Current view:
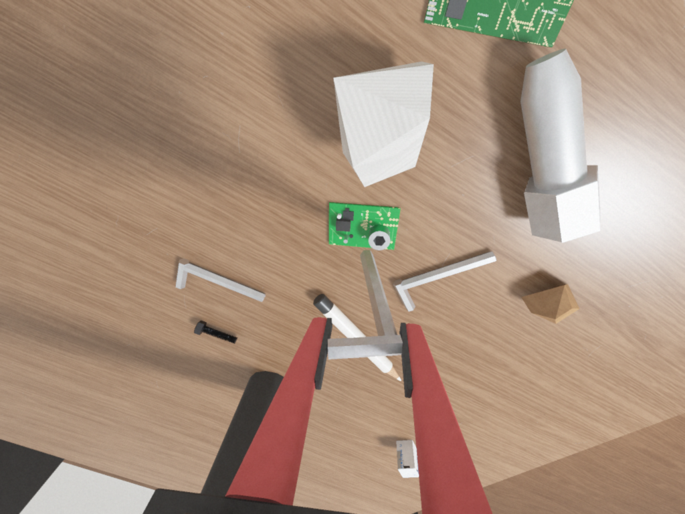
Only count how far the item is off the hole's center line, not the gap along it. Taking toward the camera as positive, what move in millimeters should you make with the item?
-3 mm

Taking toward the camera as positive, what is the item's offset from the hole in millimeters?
3 mm

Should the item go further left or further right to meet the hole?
right

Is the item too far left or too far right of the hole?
left

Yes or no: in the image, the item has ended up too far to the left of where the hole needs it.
Yes

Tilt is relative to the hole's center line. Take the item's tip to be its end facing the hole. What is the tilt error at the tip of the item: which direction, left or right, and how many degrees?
Left, 10°

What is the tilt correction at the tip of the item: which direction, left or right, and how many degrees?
Right, 10°

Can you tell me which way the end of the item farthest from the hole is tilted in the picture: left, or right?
Right
